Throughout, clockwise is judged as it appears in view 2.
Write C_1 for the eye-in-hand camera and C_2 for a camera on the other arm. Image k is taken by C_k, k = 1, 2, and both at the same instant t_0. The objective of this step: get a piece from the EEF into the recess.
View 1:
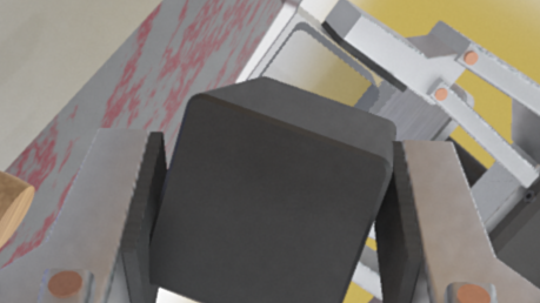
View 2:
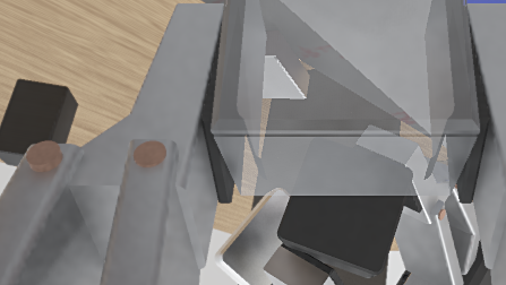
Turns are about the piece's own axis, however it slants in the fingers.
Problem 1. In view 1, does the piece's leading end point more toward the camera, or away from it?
Away
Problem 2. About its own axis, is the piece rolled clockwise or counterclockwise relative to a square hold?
Counterclockwise
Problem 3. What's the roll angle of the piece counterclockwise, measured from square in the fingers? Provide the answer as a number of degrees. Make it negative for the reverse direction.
16
